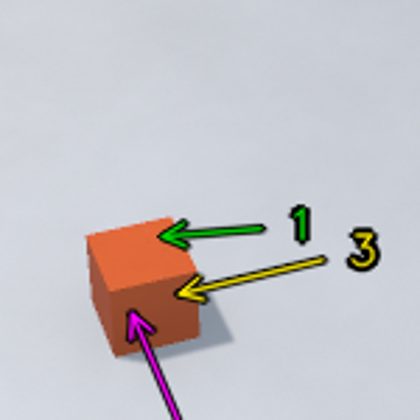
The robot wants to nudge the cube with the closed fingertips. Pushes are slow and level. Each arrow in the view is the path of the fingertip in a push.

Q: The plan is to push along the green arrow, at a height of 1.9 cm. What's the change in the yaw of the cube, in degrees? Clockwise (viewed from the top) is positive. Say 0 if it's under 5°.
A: -23
